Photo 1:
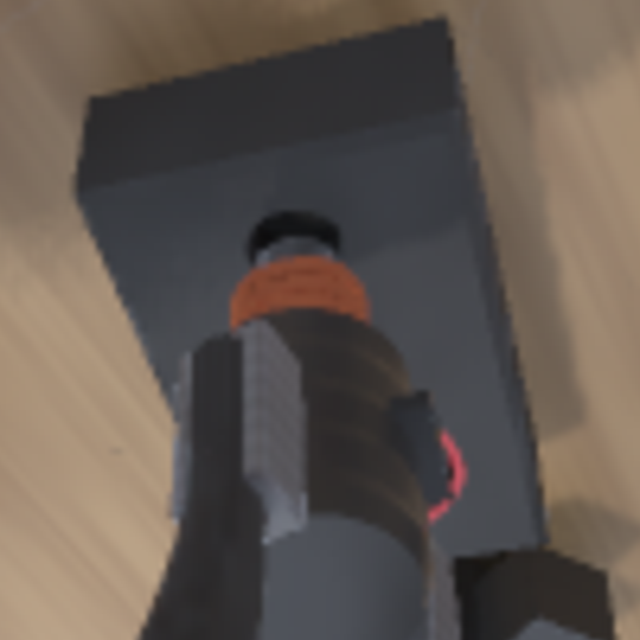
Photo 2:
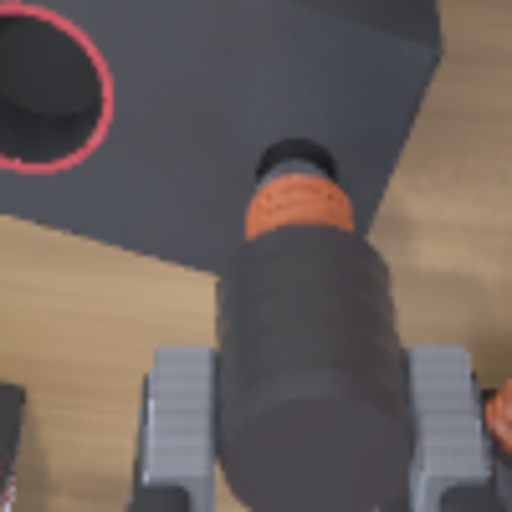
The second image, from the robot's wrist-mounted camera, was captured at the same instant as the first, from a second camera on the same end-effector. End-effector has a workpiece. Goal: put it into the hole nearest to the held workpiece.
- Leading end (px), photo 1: (297,264)
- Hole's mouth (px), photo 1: (295,250)
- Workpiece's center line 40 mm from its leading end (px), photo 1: (307,533)
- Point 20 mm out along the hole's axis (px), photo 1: (293,388)
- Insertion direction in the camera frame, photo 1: [0.03, -0.75, 0.66]
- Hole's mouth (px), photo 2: (297,174)
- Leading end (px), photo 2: (294,183)
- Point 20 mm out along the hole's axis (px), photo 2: (289,260)
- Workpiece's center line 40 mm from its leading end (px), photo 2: (312,408)
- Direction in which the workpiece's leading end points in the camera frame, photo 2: [-0.02, -0.69, 0.72]
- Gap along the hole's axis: 2.1 mm
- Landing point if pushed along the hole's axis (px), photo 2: (295,175)
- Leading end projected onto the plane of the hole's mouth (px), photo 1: (297,251)
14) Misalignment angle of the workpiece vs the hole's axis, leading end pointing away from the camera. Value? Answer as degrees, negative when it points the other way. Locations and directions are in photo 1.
7
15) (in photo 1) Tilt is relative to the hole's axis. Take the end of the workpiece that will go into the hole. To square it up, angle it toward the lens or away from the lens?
Toward the lens
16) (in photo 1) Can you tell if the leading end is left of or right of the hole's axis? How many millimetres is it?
Right, 0.2 mm
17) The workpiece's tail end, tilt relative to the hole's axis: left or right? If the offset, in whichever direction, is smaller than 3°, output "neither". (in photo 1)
neither
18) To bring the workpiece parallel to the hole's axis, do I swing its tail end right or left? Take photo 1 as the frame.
Left
